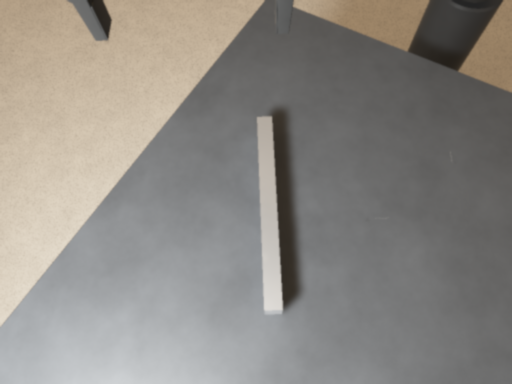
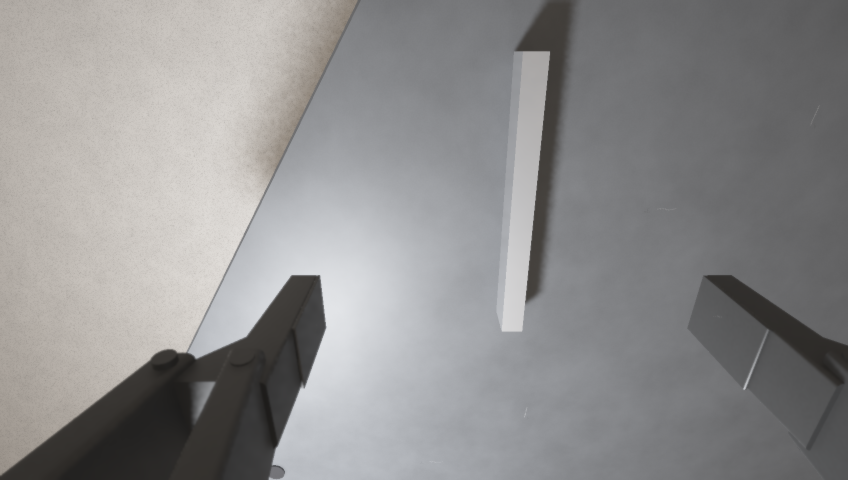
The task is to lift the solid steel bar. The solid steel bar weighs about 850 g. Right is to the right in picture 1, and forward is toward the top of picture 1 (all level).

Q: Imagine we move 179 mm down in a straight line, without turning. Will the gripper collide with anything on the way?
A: No.
